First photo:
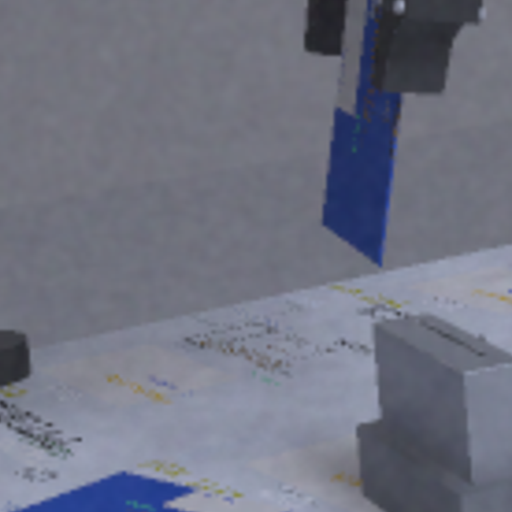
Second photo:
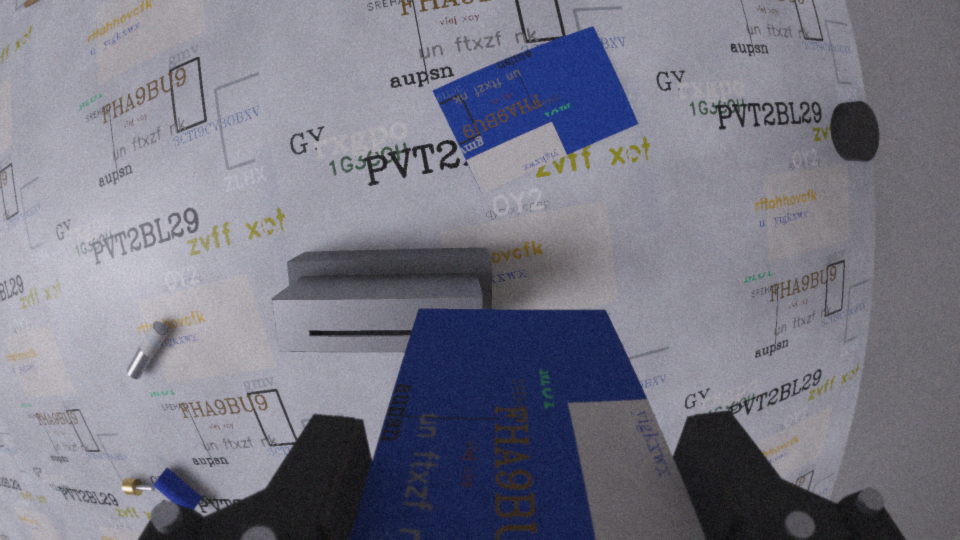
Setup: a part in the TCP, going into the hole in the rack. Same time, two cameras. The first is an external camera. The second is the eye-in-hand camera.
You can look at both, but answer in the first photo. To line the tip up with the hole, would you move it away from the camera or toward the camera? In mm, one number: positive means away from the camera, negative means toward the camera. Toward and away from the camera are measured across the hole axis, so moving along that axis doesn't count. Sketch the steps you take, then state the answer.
The first photo: tip at [350, 244], hole at [449, 337]
The second photo: tip at [513, 310], hole at [383, 333]
Let g be the gap along the axis, d the offset away from the first photo's camera, and s the offset to the right in the first photo
s ≈ -29.3 mm
In the first photo it looks 33.2 mm out along the axis: 0.97 g + 0.26 d + 0.01 s = 33.2
In the second photo it looks 31.4 mm across the axis (right is positive): 1.0 d + 0.07 s = 31.4
Solving: g = 25.6 mm, d = 33.5 mm
=> -33.5
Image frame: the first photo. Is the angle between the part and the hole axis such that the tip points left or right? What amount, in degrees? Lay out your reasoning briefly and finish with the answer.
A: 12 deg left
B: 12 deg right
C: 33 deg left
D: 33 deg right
Tip at [350, 244]
50 mm back along its center line: [368, 96]
If it were straight, that would be at [336, 95]
The difference has a component of 31.3 px right
At about 3.12 px/mm, that's 31.3 / 3.12 = 10.0 mm
Its back end leans asin(10.0 / 50) = 12° that way, so its tip points left
=> A
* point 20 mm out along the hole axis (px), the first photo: [445, 276]
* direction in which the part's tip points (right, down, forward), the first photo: [-0.16, 0.96, 0.21]
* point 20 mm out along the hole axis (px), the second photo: [374, 356]
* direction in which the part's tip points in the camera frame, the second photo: [0.02, -0.39, 0.92]
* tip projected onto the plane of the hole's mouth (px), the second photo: [502, 287]
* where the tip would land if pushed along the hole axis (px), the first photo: [357, 319]
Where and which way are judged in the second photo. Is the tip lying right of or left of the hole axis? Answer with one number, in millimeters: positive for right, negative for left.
+40.3
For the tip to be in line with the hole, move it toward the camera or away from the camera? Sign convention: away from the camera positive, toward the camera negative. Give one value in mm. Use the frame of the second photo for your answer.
+18.8
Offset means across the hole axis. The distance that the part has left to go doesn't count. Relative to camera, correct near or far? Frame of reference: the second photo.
Far
